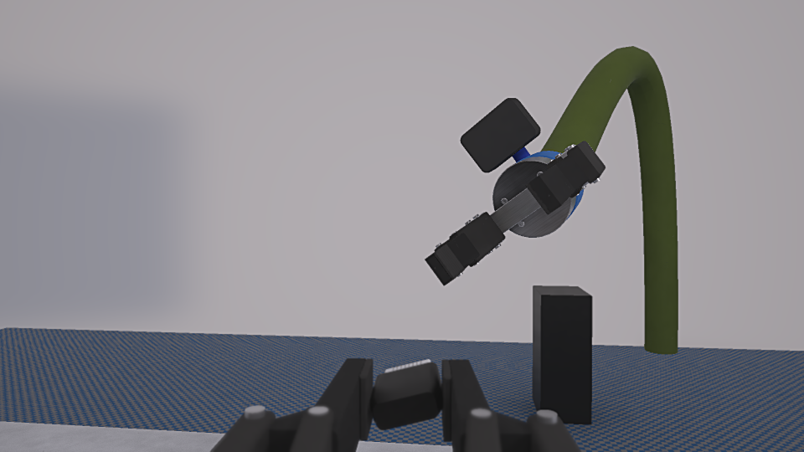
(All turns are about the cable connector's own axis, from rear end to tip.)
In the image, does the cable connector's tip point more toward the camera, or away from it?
Away

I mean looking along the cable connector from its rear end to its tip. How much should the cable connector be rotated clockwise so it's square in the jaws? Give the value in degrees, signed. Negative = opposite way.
14
